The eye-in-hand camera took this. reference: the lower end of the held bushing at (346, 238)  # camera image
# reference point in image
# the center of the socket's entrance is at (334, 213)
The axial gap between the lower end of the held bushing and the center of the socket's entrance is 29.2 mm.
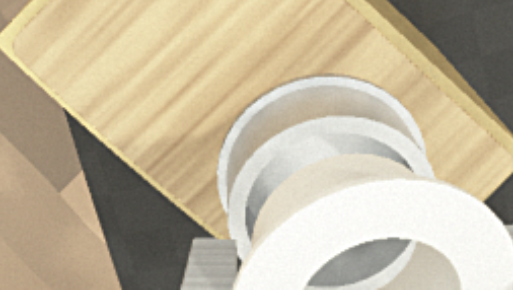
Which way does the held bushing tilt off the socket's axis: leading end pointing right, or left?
Left
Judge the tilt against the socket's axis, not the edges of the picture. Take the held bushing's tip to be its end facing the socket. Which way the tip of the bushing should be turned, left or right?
It should be turned to the right.
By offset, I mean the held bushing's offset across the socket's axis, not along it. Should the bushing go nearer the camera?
No
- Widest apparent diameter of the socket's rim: 178 px
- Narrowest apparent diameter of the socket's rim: 151 px
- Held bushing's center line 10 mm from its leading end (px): (359, 265)
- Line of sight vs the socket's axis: 27.8°
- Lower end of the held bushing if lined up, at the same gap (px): (354, 283)
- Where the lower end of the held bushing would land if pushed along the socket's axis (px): (326, 172)
